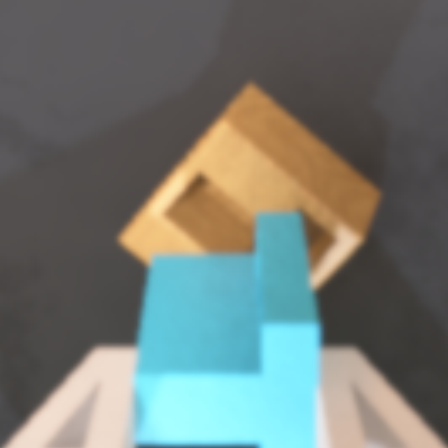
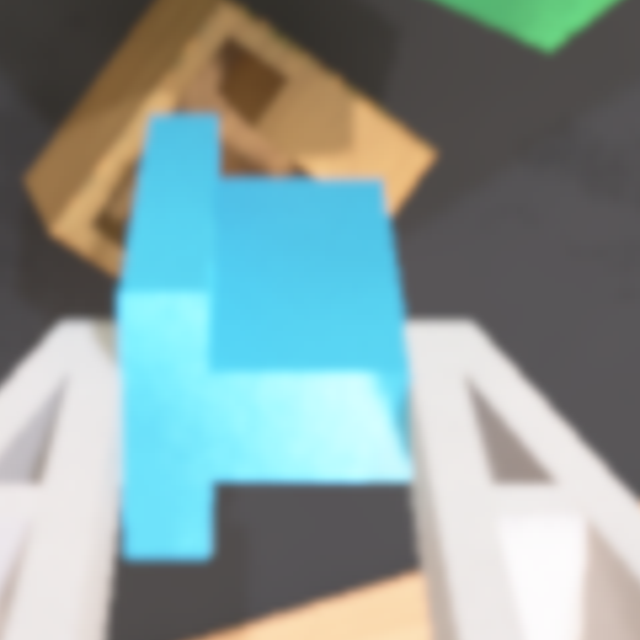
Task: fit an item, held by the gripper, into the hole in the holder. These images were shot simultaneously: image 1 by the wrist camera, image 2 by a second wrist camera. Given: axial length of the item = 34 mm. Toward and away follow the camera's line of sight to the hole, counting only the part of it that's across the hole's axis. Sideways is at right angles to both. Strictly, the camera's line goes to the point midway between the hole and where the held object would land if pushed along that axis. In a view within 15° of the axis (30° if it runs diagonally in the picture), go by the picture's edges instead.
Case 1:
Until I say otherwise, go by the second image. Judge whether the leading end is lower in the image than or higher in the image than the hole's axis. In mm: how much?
Higher, 1 mm
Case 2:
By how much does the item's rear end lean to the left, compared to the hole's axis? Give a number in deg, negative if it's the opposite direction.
15
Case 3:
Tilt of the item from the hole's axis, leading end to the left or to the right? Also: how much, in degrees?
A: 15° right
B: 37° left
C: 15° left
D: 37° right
A
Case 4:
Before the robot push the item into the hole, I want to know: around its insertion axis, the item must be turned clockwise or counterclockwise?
Clockwise
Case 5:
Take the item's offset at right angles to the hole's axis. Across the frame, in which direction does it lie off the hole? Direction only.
left
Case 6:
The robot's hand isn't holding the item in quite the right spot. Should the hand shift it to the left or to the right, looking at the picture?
It should shift it to the right.
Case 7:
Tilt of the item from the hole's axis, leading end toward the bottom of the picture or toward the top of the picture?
Up
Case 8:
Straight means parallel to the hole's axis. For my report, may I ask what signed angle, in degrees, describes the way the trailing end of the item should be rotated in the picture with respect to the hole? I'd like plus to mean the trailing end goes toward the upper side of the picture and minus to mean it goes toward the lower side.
+5°
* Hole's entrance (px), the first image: (236, 240)
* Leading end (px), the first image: (225, 281)
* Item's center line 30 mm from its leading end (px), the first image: (225, 392)
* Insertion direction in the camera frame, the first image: [0.26, -0.31, 0.92]
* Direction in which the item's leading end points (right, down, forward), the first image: [0.00, -0.23, 0.97]
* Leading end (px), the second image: (266, 223)
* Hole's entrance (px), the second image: (249, 192)
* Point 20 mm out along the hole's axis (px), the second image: (313, 267)
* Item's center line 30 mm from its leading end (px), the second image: (266, 400)
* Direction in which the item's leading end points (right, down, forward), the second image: [0.00, -0.23, 0.97]
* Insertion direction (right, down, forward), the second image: [-0.26, -0.14, 0.96]
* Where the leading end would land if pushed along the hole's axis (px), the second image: (235, 186)
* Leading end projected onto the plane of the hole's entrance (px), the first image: (245, 246)
